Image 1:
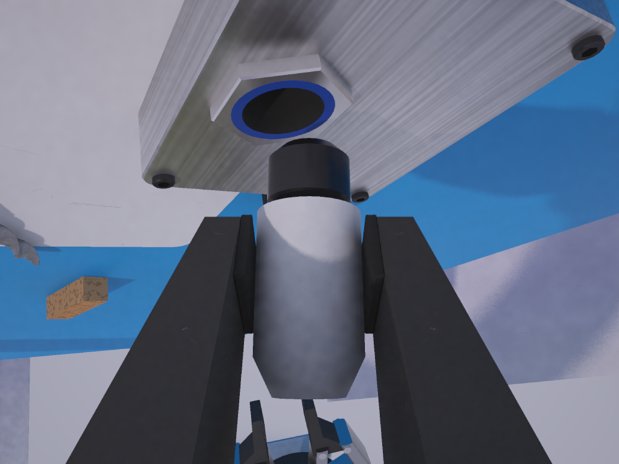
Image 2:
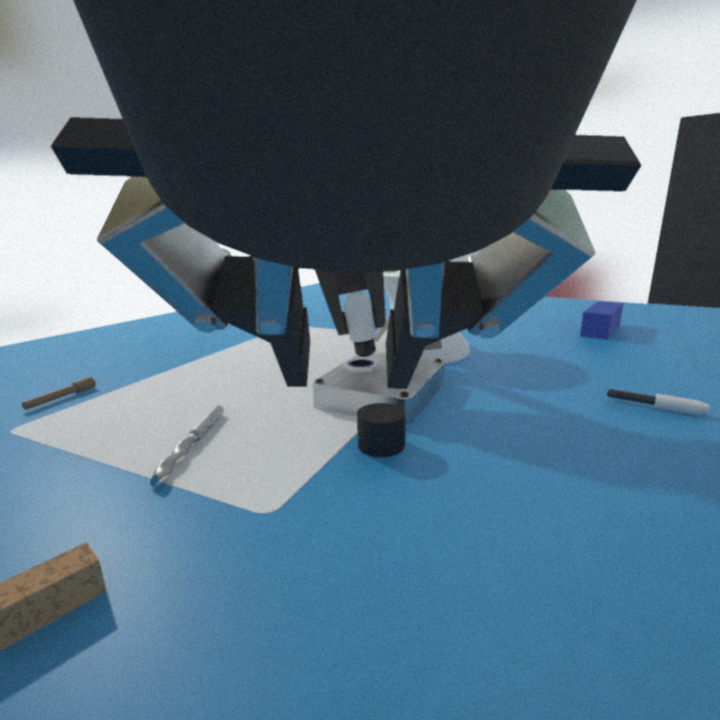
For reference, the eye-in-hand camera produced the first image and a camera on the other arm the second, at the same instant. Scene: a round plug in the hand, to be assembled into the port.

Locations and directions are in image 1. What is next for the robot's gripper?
Swing the round plug's back end 9.0° right, pivoting on its tip. Shift the round plug 3.9 mm left and 3.2 mm to the near side. Then slide it straight in.
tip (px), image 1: (308, 151)
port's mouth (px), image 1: (283, 112)
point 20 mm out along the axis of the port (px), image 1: (297, 201)
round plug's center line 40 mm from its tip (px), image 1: (308, 348)
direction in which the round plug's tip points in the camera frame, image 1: [0.00, -0.96, 0.28]
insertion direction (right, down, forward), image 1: [-0.16, -0.94, 0.29]
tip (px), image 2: (366, 354)
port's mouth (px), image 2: (361, 363)
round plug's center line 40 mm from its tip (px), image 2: (357, 305)
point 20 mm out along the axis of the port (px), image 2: (360, 339)
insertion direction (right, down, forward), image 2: [0.02, 0.95, 0.30]
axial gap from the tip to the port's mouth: 8.1 mm
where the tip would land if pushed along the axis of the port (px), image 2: (366, 364)
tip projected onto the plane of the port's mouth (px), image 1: (303, 117)
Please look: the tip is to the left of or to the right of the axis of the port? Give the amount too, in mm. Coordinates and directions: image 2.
right, 4.3 mm
